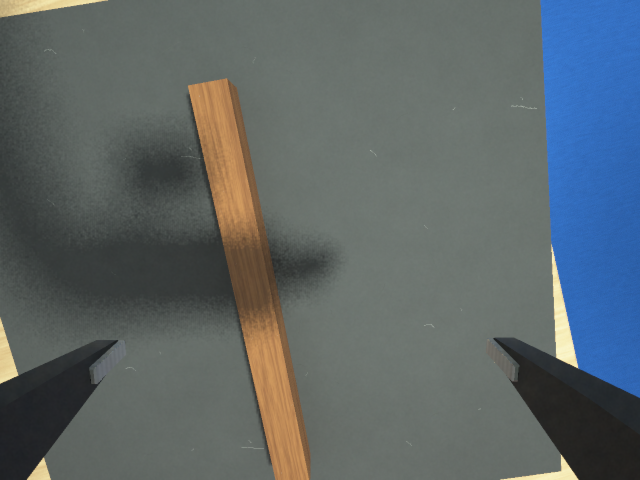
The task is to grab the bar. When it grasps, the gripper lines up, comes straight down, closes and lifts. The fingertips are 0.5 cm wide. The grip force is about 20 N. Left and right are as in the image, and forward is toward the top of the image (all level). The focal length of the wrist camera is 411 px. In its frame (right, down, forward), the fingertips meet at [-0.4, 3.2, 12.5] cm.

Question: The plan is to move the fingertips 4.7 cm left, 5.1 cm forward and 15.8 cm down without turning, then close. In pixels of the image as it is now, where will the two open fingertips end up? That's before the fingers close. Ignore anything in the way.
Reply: [155, 167] and [322, 167]

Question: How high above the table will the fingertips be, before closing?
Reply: 0.4 cm

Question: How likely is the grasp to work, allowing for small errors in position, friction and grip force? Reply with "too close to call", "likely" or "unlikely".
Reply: likely
